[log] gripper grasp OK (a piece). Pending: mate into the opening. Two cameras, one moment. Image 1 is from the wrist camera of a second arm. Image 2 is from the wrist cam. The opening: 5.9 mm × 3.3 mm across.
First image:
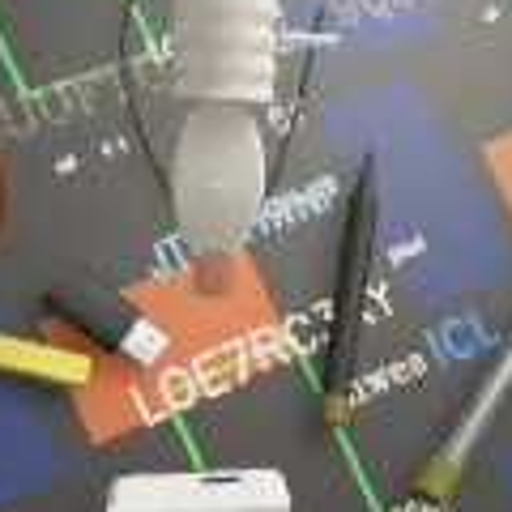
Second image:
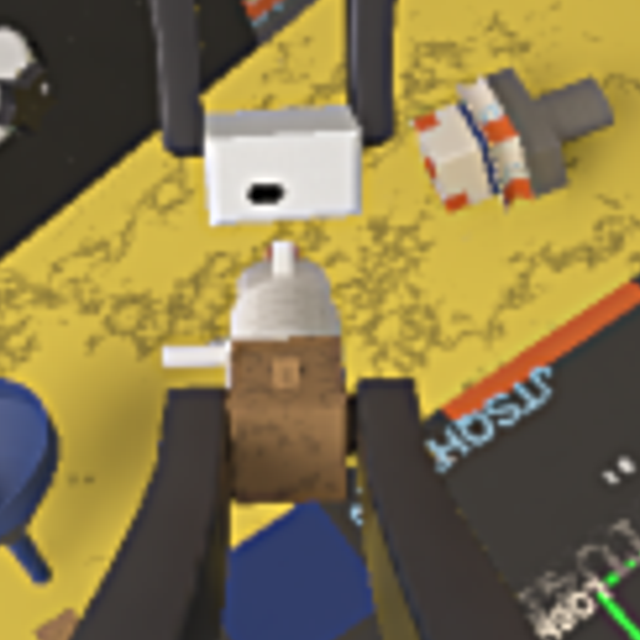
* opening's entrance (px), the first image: (220, 479)
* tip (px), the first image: (212, 296)
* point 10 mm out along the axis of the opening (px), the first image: (217, 410)
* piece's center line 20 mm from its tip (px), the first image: (219, 148)
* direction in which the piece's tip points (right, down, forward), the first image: [-0.05, 0.98, 0.18]
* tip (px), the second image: (282, 251)
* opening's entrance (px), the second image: (266, 193)
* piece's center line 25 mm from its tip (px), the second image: (284, 321)
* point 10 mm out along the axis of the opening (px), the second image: (272, 214)
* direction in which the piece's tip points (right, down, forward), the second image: [-0.07, -0.27, 0.96]
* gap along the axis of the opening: 26 mm
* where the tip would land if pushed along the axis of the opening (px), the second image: (266, 193)
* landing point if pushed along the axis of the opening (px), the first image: (219, 479)
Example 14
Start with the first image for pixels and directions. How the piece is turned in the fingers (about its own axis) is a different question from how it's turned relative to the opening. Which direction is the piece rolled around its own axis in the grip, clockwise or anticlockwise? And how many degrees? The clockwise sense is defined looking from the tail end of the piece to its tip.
Unclear from this view: somewhere between 28° clockwise and 12° anticlockwise. I'd look again from closer, or from another side.
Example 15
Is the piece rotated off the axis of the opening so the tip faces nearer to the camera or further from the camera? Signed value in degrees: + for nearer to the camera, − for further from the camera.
0
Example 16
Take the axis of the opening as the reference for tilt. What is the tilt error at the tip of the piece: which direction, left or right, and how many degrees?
Left, 5°
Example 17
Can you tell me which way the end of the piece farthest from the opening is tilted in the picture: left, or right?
Right
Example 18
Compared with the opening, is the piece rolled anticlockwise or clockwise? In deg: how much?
Can't tell exactly from this view: probably between 6° clockwise and 34° anticlockwise. A closer look or another angle would help.
